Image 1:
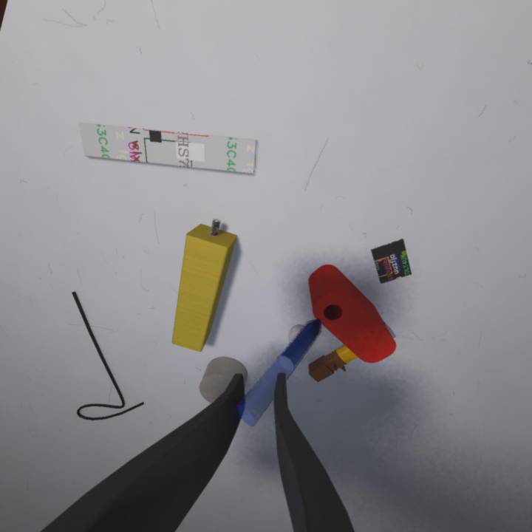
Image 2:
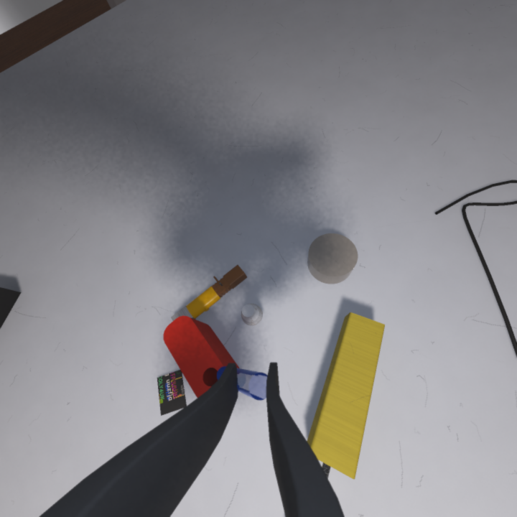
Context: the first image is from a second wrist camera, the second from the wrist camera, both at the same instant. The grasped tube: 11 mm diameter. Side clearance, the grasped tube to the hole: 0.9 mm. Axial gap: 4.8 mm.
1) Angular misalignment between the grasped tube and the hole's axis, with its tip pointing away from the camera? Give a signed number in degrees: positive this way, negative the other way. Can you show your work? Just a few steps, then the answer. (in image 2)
Tip at [221, 373]
50 mm back along its center line: [241, 380]
If it were straight, that would be at [193, 378]
The difference has a component of 43.8 px toward the camera
At about 1.8 px/mm, that's 43.8 / 1.8 = 24.3 mm
Its back end leans asin(24.3 / 50) = 29° that way, so its tip points away from the camera
Final answer: +29
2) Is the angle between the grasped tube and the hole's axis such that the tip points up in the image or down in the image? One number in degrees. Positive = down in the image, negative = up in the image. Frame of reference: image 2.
-6
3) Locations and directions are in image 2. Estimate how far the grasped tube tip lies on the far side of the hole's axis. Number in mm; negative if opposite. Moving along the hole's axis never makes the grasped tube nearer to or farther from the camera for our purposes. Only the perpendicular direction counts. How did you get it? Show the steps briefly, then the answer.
Image 2: tip at [221, 373], hole at [210, 376]
Image 1: tip at [319, 320], hole at [332, 312]
Let g be the gap along the axis, d the offset away from image 2's camera, and s the offset downward in image 2
s ≈ -0.7 mm
In image 2 it looks -7.7 mm out along the axis: 0.33 g + 0.94 d + 0.01 s = -7.7
In image 1 it looks 3.0 mm out along the axis: 0.58 g + 0.04 d - 0.81 s = 3.0
Solving: g = 4.9 mm, d = -9.9 mm
Final answer: -9.9
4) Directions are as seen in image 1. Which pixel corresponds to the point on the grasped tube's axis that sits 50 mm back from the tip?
[280, 370]
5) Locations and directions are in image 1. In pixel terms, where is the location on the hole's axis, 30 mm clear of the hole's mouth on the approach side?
[341, 343]
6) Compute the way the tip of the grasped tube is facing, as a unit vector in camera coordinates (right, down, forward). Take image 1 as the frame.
[0.58, -0.36, 0.73]
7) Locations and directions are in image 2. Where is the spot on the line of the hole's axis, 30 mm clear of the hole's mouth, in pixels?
[194, 379]
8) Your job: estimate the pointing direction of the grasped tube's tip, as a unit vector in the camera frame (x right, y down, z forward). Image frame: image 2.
[-0.36, 0.36, 0.86]
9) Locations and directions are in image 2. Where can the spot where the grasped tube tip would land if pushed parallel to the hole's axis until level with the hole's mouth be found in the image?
[223, 373]
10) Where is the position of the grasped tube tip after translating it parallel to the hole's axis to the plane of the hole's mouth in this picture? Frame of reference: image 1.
[318, 315]
